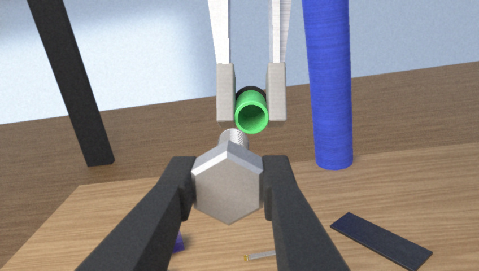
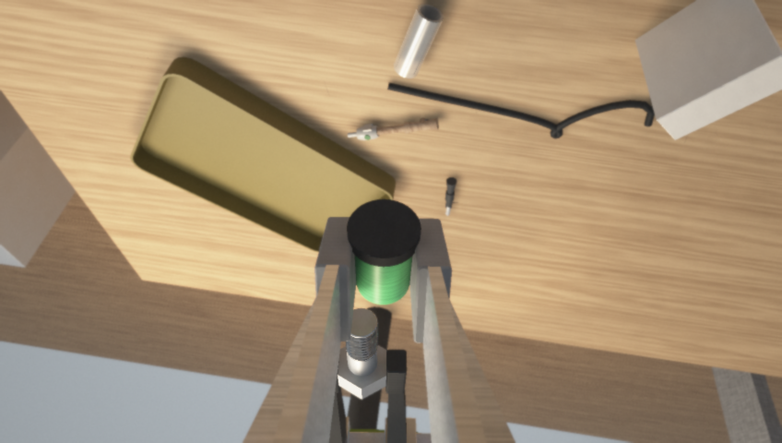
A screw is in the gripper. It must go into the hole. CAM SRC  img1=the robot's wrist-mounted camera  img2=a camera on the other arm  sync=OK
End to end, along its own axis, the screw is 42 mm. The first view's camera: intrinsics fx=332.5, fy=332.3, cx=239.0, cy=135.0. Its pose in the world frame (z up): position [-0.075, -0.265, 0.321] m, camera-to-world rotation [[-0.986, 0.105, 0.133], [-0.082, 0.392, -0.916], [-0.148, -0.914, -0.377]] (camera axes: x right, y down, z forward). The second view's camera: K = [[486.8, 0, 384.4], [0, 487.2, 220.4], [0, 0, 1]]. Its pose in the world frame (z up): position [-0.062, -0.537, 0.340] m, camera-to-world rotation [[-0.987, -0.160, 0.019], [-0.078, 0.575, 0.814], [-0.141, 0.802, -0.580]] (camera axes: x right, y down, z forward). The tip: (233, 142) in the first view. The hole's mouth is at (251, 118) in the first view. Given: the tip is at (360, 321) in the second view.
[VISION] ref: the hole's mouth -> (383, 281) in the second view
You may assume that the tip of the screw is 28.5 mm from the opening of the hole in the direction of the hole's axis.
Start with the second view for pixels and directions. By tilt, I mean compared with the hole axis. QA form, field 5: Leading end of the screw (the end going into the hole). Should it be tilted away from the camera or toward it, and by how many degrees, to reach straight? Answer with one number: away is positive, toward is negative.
-4°

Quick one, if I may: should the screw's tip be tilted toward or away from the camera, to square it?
Toward

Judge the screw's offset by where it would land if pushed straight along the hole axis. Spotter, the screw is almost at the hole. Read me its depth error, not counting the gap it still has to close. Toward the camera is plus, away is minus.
-1 mm

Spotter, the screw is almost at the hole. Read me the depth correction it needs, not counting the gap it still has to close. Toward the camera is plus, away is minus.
+1 mm

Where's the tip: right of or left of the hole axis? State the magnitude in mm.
Left, 7 mm
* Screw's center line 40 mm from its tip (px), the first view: (227, 188)
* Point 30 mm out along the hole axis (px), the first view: (253, 142)
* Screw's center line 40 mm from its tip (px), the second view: (363, 372)
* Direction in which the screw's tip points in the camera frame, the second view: [0.01, -0.67, -0.75]
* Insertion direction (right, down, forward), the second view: [0.01, -0.61, -0.79]
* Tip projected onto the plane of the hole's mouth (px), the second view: (358, 278)
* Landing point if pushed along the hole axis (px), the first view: (235, 119)
